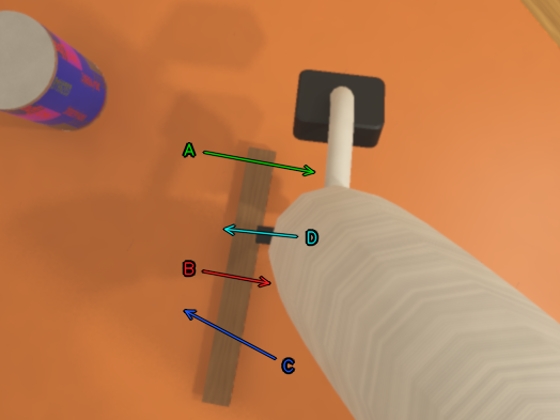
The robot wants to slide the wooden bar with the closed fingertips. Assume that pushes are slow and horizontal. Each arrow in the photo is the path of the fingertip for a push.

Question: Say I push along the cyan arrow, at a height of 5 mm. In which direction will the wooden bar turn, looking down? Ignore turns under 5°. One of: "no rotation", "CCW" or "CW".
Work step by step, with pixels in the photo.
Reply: The push goes from (296, 236) to (225, 229).
In the photo, it goes mostly left.
The center of mass is at (239, 274).
The push's line passes above the center of mass.
Pushing left, above the center of mass, turns it counterclockwise.
Answer: CCW
